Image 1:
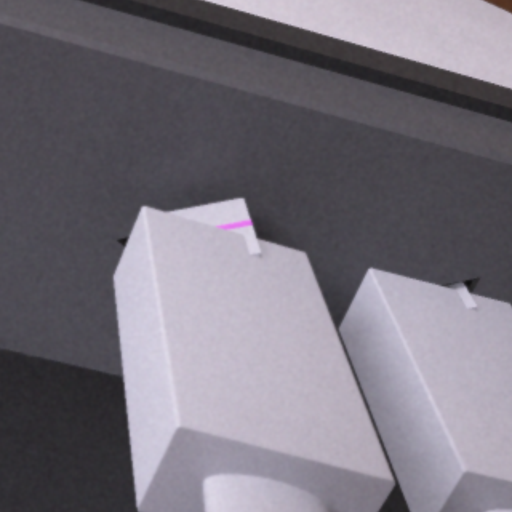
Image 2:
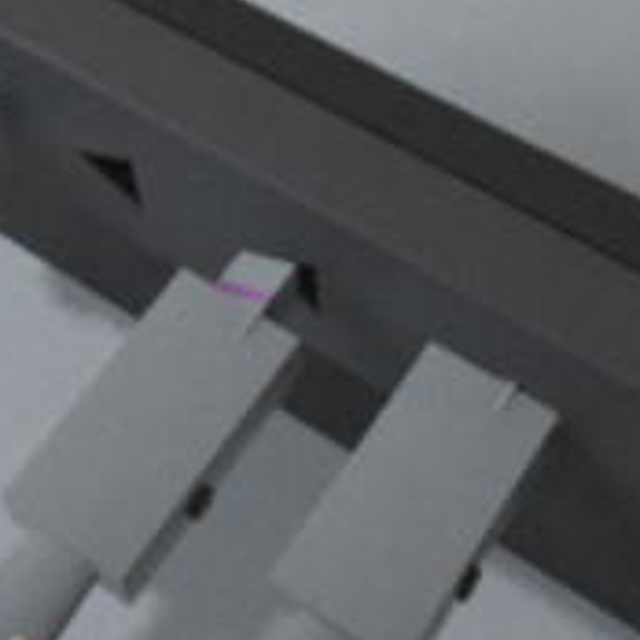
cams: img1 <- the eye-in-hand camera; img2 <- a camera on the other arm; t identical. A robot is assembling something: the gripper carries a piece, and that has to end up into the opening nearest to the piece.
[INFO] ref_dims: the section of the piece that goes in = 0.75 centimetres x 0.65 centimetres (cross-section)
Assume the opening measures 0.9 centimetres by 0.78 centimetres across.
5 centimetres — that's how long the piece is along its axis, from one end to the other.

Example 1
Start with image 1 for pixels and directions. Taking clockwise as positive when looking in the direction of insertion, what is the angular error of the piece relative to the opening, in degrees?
2°
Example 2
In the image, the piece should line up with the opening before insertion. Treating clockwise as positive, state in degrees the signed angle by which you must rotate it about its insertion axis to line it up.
-2°
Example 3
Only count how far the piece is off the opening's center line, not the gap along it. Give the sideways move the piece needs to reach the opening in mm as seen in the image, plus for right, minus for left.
-2 mm
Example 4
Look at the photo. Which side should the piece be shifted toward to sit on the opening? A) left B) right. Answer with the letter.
A
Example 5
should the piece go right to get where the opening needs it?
no
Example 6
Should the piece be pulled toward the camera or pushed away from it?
pushed
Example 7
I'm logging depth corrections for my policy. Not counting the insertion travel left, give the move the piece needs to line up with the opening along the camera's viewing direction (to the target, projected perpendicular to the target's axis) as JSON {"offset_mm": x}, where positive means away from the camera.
{"offset_mm": 3}
